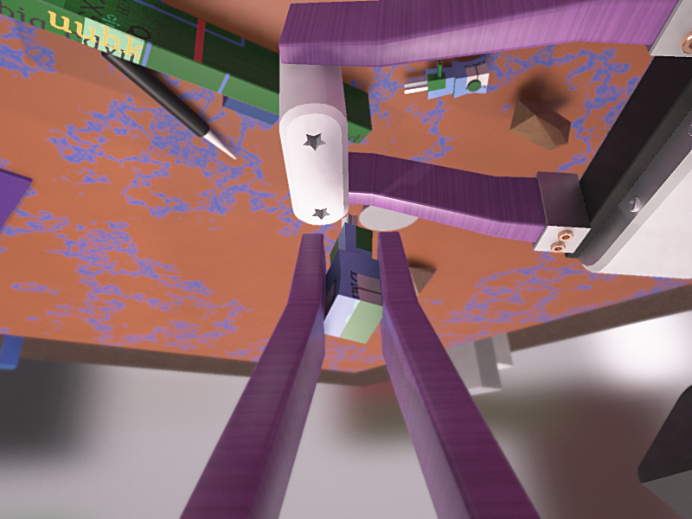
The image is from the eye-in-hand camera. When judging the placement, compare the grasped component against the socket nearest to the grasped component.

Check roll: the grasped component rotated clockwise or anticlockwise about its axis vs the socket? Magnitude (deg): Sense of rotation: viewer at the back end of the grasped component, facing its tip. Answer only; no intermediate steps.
clockwise, 22°
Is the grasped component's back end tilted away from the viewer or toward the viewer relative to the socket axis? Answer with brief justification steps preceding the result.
If it were straight, the grasped component would be seen about 52° from end-on
It's seen about 35° from end-on
Its back end leans 52 - 35 = 17° toward the viewer, so its tip points away from the viewer
Answer: toward
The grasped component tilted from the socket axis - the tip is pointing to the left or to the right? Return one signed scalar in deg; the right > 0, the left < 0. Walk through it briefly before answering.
Tip at x=350, y=218
30 mm back along its center line: x=351, y=277
If it were straight, that would be at x=358, y=294
The difference has a component of 5.7 px to the left
At about 3.28 px/mm, that's 5.7 / 3.28 = 1.7 mm
Its back end leans asin(1.7 / 30) = 3° that way, so its tip points to the right
Answer: 3
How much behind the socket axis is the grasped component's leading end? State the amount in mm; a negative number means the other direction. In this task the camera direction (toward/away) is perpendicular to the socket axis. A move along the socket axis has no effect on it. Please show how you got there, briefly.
Tip at x=350, y=218, socket at x=321, y=213
Gap along the axis ≈ 2.7 mm
Pushed straight in, it lands at x=349, y=212
Its miss has a component of 1.7 px away from the viewer
Scale that way ≈ 1.8 px/mm
Offset = 1.7 / 1.8 = 0.9 mm
Answer: 0.9
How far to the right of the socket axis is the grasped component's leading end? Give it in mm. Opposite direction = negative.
9.9
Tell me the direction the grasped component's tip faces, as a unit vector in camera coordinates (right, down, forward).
[-0.01, -0.65, 0.76]
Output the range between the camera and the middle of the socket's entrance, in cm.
15.9 cm
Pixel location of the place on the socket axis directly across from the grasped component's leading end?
x=321, y=219
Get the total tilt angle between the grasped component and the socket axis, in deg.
17°
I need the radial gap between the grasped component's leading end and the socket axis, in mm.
10.0 mm
